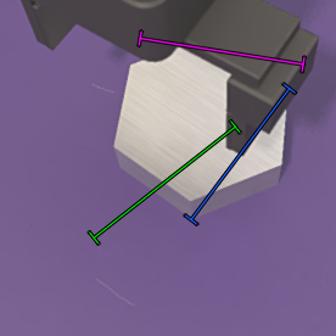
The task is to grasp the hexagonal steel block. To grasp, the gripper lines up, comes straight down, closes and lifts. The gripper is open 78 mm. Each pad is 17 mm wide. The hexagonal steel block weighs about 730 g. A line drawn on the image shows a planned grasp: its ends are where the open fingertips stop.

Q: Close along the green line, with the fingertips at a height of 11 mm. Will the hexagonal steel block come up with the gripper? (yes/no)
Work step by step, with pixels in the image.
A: Open fingertips: (93, 237) and (235, 126)
Way in: a finger hits the hexagonal steel block at (224, 103).
Answer: no
